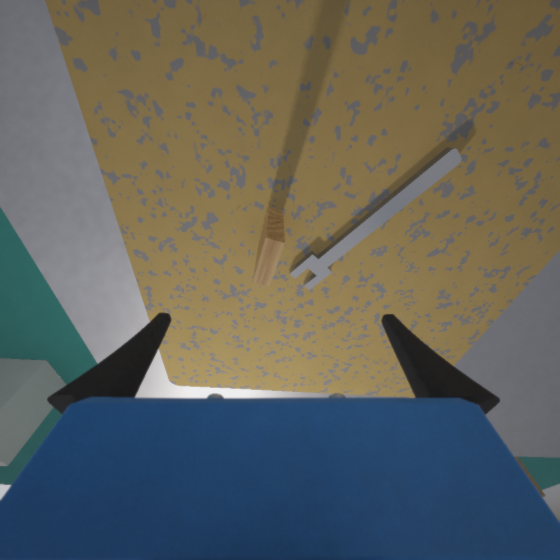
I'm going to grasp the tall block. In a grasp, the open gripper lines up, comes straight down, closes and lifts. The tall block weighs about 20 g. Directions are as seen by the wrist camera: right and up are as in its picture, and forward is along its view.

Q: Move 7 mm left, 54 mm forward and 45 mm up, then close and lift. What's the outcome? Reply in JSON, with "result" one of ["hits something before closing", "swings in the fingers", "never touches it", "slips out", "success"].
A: {"result": "success"}

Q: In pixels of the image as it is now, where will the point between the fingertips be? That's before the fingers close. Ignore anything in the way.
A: [268, 244]

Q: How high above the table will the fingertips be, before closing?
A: 53 mm

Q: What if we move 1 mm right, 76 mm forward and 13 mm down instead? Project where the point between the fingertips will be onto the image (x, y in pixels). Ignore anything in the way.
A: [279, 318]

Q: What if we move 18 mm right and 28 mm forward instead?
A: [307, 310]

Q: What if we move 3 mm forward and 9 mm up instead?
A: [277, 298]

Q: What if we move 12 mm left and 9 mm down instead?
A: [252, 336]

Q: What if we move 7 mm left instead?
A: [261, 317]

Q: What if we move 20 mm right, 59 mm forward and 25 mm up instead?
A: [304, 271]

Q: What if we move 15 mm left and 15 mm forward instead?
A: [250, 313]
